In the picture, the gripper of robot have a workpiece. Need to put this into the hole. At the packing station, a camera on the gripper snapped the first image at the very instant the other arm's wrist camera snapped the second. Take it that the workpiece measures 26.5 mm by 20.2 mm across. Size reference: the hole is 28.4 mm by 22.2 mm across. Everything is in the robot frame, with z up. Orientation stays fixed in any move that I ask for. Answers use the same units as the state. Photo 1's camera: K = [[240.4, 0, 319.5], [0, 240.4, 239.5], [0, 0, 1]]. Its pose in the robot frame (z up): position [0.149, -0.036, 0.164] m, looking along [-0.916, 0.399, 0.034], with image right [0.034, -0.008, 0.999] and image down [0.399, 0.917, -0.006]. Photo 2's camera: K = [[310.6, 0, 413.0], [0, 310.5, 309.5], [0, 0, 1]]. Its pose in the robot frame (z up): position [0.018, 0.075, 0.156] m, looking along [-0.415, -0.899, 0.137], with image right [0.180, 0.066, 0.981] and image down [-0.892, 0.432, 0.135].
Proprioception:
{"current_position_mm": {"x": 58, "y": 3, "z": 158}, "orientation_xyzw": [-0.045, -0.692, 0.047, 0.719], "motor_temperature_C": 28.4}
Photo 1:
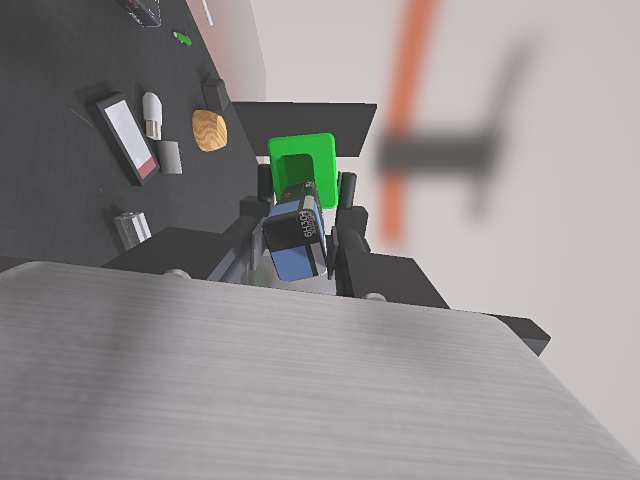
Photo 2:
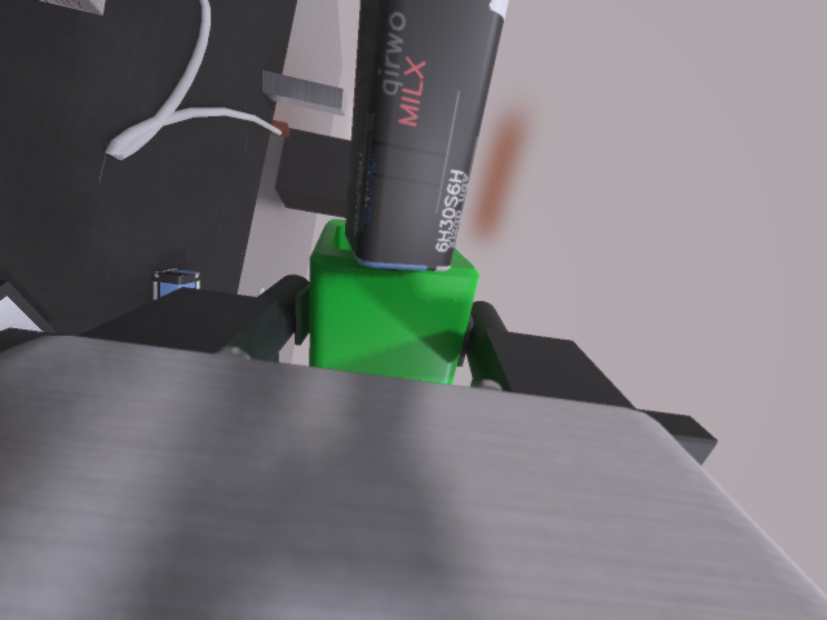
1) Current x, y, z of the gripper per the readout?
{"x": 58, "y": 3, "z": 158}

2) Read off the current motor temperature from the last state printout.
28.4 C
